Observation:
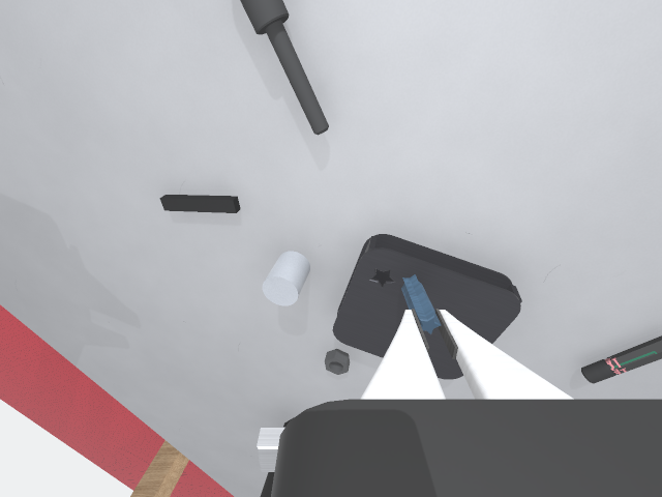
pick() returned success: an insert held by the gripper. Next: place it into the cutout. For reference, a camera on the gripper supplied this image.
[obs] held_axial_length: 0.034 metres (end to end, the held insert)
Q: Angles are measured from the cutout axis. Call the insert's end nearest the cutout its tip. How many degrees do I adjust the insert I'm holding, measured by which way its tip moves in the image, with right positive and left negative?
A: 13°

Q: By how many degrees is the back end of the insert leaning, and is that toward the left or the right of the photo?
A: 13°, toward the right.

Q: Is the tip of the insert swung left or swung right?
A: It's swung left.

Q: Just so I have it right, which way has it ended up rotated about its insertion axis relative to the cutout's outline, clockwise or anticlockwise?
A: Anticlockwise

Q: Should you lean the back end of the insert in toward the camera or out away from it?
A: away

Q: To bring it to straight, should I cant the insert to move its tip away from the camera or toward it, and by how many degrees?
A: Tip toward the camera, 7°

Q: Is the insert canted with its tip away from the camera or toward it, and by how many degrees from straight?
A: Tip away from the camera, 7°

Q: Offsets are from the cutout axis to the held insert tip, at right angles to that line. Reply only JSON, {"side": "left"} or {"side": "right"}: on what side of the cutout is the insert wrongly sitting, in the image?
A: {"side": "right"}

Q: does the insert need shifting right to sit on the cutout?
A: no

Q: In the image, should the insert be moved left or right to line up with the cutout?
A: Left
